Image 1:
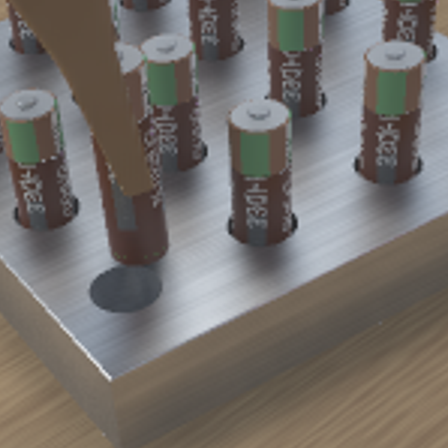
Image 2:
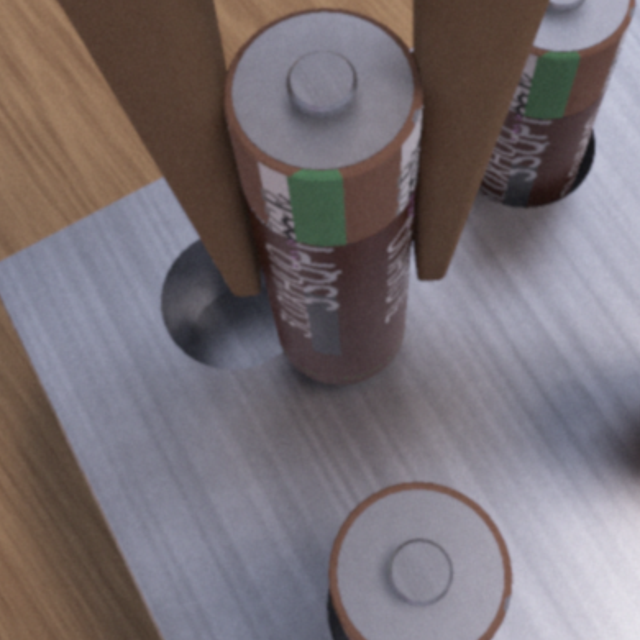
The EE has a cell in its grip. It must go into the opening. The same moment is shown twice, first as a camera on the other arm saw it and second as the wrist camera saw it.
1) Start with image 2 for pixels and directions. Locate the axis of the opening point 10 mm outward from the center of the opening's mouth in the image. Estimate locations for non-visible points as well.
(223, 265)
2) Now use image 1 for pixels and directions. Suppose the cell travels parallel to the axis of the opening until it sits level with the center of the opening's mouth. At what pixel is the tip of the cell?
(140, 254)
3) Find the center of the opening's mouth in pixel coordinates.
(125, 288)
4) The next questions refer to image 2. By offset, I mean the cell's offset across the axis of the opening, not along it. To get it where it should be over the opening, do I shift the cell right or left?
left
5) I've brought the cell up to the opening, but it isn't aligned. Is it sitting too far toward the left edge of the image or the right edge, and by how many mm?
The right edge, 10.9 mm
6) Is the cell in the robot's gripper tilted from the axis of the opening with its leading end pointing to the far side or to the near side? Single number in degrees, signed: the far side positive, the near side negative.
-1
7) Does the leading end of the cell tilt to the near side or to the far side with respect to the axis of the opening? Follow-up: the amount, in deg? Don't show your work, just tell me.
near side, 1°
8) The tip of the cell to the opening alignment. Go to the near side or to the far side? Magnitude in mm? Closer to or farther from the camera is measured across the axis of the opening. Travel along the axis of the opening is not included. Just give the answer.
far side, 6.6 mm
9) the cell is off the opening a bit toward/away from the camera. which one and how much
toward, 6.6 mm
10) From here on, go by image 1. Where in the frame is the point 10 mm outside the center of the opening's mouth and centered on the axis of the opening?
(121, 254)
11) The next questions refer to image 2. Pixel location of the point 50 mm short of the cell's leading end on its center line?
(322, 88)
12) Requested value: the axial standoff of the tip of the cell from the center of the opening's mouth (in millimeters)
1.7 mm
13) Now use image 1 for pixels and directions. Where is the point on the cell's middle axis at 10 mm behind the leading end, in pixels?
(134, 214)
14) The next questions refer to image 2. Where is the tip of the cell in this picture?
(341, 323)
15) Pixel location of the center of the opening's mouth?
(235, 297)
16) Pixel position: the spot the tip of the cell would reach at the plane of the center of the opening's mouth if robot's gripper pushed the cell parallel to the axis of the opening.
(341, 328)
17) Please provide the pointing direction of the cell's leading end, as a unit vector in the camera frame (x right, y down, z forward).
[0.05, 0.40, 0.92]
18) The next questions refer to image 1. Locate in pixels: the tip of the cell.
(139, 248)
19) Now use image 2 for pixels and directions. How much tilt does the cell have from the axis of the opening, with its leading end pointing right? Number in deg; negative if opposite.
-1
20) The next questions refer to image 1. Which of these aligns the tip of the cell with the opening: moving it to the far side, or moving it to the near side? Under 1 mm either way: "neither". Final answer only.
near side
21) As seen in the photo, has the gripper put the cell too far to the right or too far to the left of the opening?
It has put it too far to the right.
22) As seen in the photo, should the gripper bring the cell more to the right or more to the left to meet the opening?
It should bring it more to the left.
